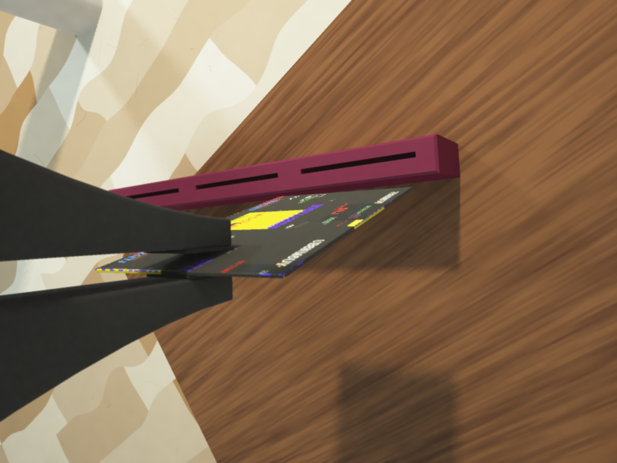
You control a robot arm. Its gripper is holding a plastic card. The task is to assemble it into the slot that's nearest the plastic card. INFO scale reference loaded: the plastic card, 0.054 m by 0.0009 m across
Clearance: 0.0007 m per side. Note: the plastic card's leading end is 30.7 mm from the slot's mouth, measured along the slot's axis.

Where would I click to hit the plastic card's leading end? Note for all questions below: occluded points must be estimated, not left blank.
(340, 193)
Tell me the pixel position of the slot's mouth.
(354, 163)
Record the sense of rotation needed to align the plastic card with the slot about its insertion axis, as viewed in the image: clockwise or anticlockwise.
anticlockwise
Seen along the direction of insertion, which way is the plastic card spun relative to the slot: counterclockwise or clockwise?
It's spun clockwise.
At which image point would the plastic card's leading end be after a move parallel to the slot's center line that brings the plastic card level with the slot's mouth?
(373, 194)
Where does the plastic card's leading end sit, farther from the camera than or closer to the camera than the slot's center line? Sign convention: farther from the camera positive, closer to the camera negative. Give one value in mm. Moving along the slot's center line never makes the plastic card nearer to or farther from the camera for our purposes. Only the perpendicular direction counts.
-11
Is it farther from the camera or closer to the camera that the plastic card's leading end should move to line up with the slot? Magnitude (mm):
11 mm farther
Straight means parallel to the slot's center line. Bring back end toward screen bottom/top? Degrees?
Toward screen top, 12°
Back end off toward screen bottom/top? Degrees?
Toward screen bottom, 12°
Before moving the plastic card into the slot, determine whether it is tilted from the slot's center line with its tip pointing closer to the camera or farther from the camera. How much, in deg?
4° farther
